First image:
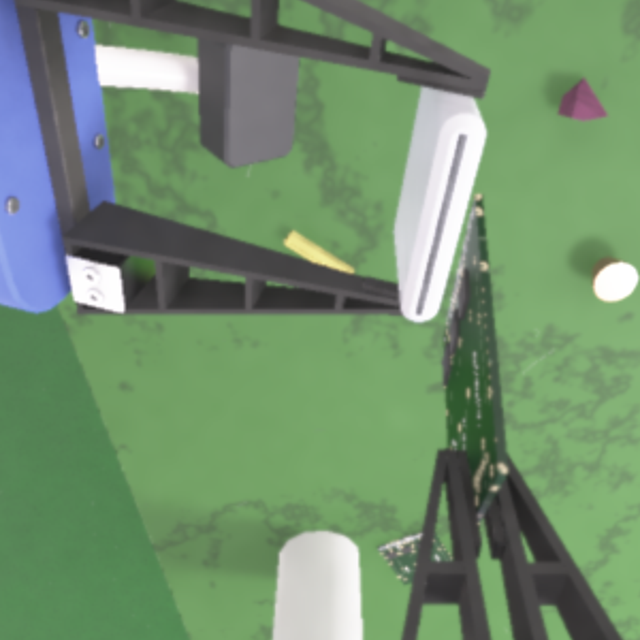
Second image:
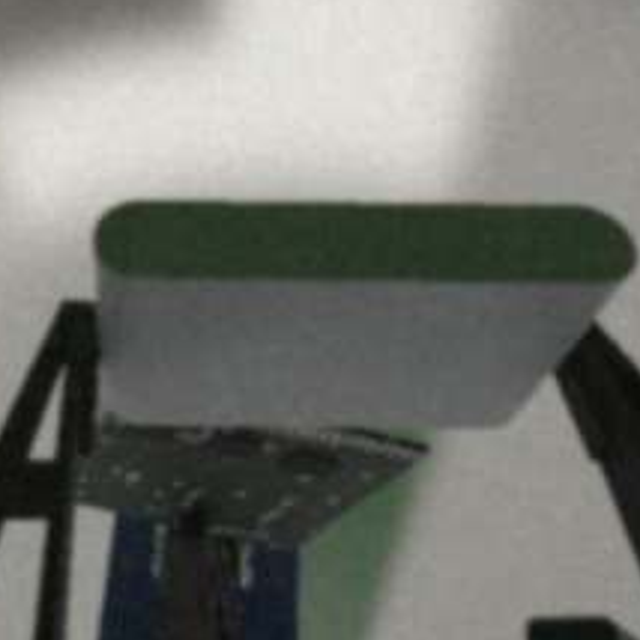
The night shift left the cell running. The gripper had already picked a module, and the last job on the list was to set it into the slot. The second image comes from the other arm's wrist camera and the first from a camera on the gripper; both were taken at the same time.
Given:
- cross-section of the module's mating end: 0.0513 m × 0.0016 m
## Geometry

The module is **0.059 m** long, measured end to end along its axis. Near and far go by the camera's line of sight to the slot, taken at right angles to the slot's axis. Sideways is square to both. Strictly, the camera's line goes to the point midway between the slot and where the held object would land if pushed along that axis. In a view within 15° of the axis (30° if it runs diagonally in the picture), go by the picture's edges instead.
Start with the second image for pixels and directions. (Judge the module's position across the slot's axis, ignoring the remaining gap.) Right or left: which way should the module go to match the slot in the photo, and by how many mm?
Right, 3 mm

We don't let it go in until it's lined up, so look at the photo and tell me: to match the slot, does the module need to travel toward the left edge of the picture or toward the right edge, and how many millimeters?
Toward the right edge, 3 mm

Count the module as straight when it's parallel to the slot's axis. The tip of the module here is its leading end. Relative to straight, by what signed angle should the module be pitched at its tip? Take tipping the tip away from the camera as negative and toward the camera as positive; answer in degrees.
+7°

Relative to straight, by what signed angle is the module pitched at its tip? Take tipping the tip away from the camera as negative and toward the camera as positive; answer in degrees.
-7°

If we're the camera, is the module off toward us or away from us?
away from us

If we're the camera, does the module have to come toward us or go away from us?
toward us

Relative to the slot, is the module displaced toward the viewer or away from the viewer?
Away from the viewer

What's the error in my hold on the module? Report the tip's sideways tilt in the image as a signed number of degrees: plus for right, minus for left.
14°

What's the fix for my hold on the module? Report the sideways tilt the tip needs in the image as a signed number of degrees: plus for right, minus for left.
-14°
